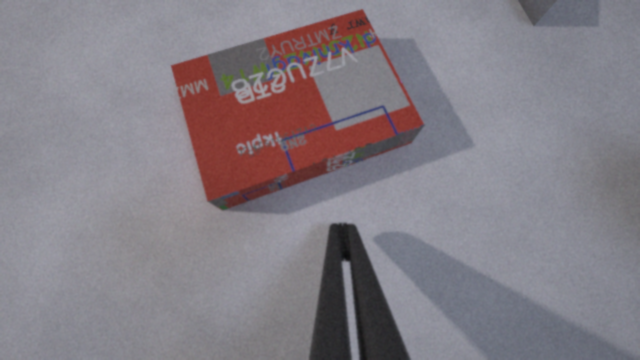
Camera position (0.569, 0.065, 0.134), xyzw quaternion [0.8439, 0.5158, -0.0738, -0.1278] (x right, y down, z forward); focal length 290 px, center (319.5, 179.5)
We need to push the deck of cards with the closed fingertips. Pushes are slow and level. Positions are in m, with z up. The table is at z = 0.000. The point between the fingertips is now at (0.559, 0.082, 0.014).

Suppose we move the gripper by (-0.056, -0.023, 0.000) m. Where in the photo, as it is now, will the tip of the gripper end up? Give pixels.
(237, 139)

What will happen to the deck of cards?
It slides, and turns clockwise by about 25° (seen from above).

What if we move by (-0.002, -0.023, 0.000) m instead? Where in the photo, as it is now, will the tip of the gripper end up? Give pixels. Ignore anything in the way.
(289, 250)
